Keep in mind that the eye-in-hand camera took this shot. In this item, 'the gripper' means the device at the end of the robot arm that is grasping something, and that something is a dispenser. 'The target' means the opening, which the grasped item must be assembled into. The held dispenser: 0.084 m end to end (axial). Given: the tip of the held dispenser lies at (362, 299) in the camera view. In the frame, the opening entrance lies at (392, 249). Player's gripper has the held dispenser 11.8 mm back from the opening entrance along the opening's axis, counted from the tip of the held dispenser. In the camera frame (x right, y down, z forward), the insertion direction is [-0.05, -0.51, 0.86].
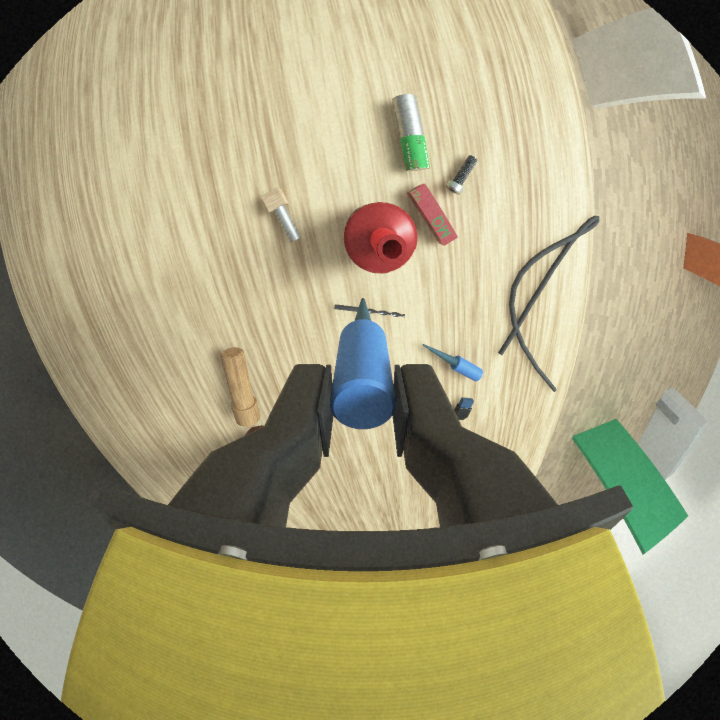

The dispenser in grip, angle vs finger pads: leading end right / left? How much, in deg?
0°
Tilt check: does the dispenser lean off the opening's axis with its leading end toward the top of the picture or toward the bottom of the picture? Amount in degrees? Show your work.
Leading end at (362, 299)
50 mm back along its center line: (362, 345)
If it were straight, that would be at (369, 344)
The difference has a component of 0.6 px toward the bottom of the picture
At about 2.51 px/mm, that's 0.6 / 2.51 = 0.2 mm
Its tail end leans asin(0.2 / 50) = 0° that way
Final answer: 0°
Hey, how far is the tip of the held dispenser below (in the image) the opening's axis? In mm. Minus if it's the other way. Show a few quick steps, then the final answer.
Leading end at (362, 299), opening at (392, 249)
Gap along the axis ≈ 11.8 mm
Pushed straight in, it lands at (361, 293)
Its miss has a component of 43.8 px toward the bottom of the picture
Scale that way ≈ 1.79 px/mm
Offset = 43.8 / 1.79 = 24.5 mm
Final answer: 24.5
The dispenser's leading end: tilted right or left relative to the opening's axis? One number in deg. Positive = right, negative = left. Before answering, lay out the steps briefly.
Leading end at (362, 299)
50 mm back along its center line: (362, 345)
If it were straight, that would be at (369, 344)
The difference has a component of 6.5 px left
At about 2.83 px/mm, that's 6.5 / 2.83 = 2.3 mm
Its tail end leans asin(2.3 / 50) = 3° that way, so its leading end points right
Final answer: 3
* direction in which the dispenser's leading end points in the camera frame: [0.00, -0.51, 0.86]
